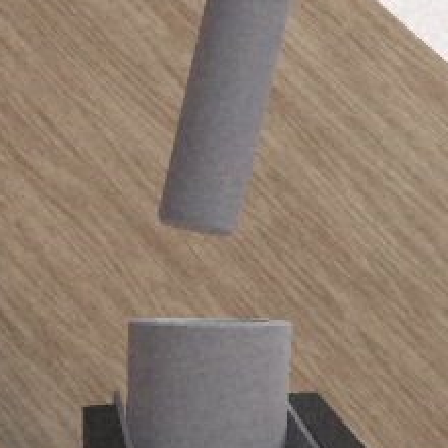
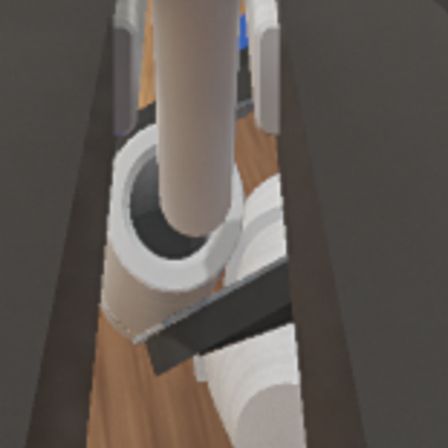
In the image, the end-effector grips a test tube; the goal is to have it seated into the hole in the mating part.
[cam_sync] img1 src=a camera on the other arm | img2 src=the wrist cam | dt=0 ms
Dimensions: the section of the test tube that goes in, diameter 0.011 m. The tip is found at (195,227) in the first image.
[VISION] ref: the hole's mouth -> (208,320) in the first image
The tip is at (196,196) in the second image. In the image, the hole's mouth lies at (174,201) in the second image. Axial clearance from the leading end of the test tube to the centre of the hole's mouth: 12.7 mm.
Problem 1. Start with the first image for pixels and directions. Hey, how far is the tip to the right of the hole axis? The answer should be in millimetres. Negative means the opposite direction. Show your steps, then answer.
Tip at (195,227), hole at (208,320)
Gap along the axis ≈ 12.7 mm
Pushed straight in, it lands at (192,320)
Its miss has a component of 15.8 px to the left
Scale that way ≈ 7.22 px/mm
Offset = 15.8 / 7.22 = 2.2 mm
So: -2.2

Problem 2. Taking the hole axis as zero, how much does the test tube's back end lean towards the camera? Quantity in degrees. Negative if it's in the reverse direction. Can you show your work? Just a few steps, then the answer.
If it were straight, the test tube would be seen about 95° from end-on
It's seen about 98° from end-on
Its back end leans 98 - 95 = 3° further from the camera, so its tip points nearer to the camera
So: -3

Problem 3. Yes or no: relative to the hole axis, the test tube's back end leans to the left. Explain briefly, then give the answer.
Tip at (195,227)
20 mm back along its center line: (230,77)
If it were straight, that would be at (200,74)
The difference has a component of 30.3 px to the right
At about 7.67 px/mm, that's 30.3 / 7.67 = 4.0 mm
Its back end leans asin(4.0 / 20) = 12° that way, so its tip points to the left
So: no

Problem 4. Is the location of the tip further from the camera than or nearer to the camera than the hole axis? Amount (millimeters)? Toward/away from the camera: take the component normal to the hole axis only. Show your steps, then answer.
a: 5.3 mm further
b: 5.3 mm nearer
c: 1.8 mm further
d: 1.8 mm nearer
The first image: tip at (195,227), hole at (208,320)
The second image: tip at (196,196), hole at (174,201)
Let g be the gap along the axis, d the offset away from the first image's camera, and s the offset to the right in the first image
s ≈ -2.2 mm
In the first image it looks 12.6 mm out along the axis: 1.0 g + 0.04 d = 12.6
In the second image it looks 2.7 mm across the axis (right is positive): -0.83 d - 0.56 s = 2.7
Solving: g = 12.7 mm, d = -1.8 mm
So: d

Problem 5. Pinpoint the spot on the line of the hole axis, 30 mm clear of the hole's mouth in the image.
(216,97)

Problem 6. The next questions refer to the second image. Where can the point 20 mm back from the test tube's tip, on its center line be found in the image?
(196,131)

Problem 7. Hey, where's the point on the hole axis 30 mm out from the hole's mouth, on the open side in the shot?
(192,151)

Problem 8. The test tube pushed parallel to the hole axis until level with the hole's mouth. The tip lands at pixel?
(188,215)

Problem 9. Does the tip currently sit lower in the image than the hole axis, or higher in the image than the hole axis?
lower

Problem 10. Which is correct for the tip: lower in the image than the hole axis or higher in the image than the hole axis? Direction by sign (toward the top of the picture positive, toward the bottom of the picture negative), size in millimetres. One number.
-1.8

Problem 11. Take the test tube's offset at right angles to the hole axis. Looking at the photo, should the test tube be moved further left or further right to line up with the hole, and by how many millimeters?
Further left, 2.2 mm

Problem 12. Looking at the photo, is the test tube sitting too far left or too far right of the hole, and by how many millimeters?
Too far right, 2.2 mm

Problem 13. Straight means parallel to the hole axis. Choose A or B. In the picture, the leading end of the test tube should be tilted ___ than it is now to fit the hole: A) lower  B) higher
B

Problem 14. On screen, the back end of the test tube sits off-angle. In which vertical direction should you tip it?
Down
